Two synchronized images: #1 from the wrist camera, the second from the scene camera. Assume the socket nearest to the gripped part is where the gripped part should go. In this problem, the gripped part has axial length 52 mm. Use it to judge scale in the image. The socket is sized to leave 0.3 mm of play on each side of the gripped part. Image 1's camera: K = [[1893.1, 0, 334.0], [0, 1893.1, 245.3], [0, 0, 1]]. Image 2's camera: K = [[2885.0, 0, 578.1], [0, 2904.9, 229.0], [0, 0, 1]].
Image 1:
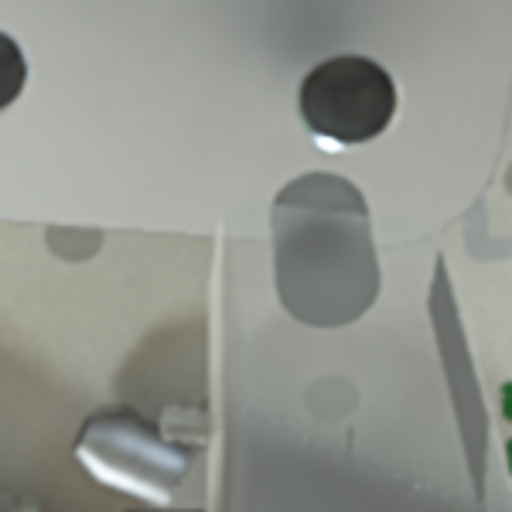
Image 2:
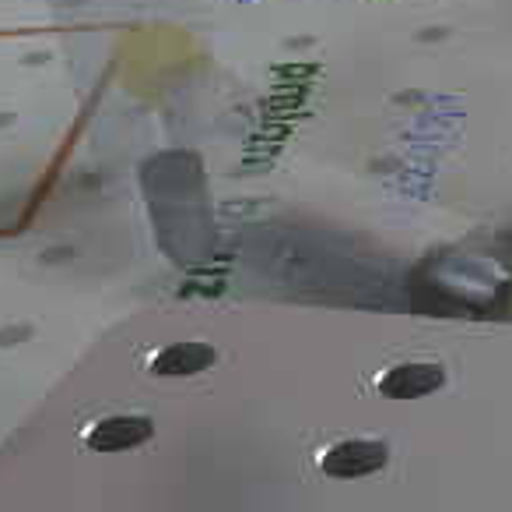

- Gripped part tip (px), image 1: [316, 195]
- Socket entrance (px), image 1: [348, 102]
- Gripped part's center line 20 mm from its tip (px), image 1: [334, 331]
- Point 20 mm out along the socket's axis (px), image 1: [360, 219]
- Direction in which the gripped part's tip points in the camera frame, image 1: [-0.07, -0.49, 0.87]
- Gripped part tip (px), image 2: [193, 262]
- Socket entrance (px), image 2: [182, 356]
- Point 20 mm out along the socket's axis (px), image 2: [152, 213]
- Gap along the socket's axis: 12.1 mm
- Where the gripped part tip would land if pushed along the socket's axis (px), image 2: [211, 348]
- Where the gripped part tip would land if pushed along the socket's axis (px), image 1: [312, 126]
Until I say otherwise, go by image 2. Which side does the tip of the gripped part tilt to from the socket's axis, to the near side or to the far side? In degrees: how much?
Near side, 1°
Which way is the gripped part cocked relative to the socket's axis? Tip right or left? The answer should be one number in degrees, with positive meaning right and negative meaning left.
2
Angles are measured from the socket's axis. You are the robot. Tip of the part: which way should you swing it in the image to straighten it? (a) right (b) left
b
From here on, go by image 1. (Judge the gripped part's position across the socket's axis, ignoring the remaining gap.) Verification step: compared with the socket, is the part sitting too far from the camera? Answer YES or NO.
YES
